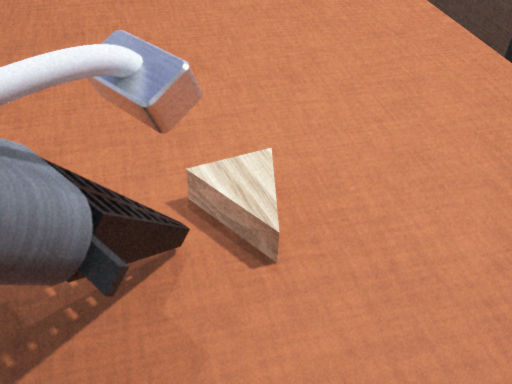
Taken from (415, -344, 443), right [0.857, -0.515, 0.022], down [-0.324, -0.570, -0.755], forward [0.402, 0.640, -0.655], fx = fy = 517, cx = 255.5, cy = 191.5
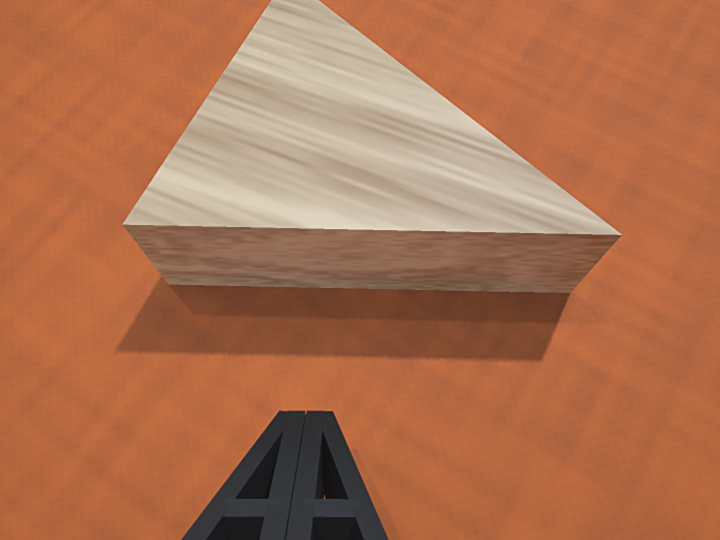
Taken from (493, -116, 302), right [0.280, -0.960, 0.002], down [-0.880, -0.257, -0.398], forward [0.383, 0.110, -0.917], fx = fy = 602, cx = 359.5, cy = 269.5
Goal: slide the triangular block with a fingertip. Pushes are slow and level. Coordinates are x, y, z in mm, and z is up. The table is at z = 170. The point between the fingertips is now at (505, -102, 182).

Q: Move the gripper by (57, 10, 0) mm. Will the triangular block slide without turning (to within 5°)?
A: Yes.

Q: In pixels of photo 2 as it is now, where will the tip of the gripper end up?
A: (342, 182)

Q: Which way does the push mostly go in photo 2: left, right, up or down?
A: up

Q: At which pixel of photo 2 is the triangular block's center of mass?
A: (341, 173)

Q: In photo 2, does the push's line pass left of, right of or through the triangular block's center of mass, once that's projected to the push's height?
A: Through it

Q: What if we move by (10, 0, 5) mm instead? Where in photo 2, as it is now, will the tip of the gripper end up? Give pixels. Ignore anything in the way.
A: (321, 385)

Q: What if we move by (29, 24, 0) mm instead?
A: (241, 273)

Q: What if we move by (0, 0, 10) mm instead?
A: (303, 433)

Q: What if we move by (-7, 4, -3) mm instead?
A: (280, 471)

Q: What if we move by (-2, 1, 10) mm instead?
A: (295, 440)

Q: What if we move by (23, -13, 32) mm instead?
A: (415, 289)
